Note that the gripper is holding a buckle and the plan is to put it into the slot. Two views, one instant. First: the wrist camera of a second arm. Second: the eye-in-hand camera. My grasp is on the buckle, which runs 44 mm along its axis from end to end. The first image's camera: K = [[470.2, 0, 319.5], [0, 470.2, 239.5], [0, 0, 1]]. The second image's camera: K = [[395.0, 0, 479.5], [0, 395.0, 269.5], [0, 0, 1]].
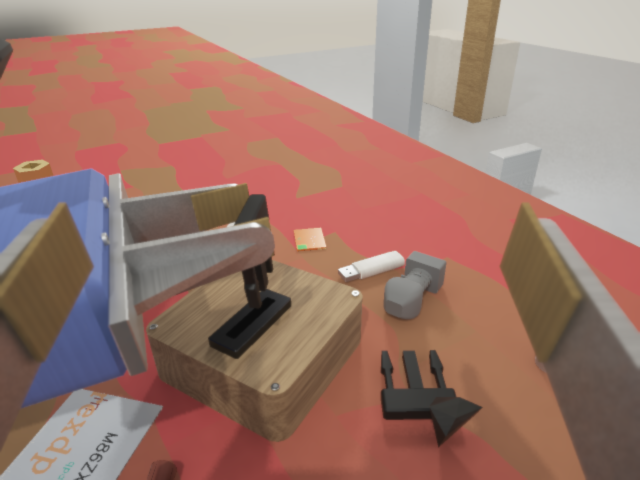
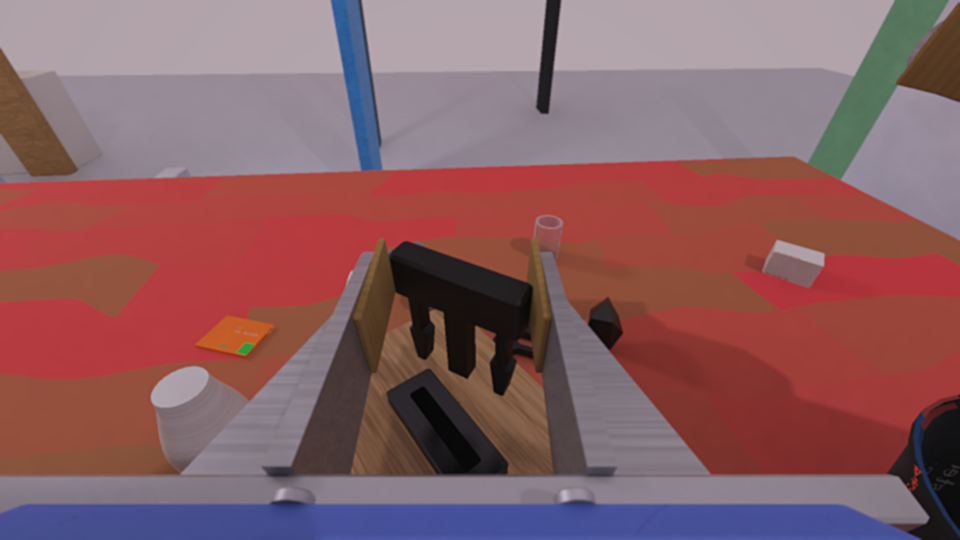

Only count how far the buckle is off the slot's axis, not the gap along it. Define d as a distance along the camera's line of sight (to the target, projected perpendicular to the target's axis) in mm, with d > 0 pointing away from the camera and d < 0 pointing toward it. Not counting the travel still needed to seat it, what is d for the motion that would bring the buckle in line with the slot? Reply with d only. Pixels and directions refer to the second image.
-5.0

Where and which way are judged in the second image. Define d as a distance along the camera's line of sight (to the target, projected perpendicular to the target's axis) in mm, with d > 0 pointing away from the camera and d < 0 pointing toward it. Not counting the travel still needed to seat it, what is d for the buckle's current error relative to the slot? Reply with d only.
5.0

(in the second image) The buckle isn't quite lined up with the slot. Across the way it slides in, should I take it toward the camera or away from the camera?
toward

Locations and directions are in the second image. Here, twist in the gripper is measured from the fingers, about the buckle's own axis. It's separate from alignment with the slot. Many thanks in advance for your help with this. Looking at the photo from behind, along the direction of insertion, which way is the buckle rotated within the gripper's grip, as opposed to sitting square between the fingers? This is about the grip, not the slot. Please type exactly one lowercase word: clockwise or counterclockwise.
clockwise

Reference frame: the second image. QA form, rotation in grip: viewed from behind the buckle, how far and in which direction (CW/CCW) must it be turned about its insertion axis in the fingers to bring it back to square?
28° CCW

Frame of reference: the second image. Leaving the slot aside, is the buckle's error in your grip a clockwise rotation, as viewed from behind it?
Yes

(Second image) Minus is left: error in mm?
7.5 mm

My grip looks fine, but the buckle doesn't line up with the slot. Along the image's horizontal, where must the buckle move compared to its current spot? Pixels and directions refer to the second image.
To the left of it.

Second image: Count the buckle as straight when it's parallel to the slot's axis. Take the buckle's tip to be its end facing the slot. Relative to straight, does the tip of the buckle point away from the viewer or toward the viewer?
away

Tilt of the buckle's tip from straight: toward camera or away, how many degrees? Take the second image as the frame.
Away, 4°

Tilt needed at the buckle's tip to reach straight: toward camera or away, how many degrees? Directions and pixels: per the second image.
Toward, 4°

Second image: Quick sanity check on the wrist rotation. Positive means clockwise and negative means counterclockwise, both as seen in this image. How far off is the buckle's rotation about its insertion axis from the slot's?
-24°

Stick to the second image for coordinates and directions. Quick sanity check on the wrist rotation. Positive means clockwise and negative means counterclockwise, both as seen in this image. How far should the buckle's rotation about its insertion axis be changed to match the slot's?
24°
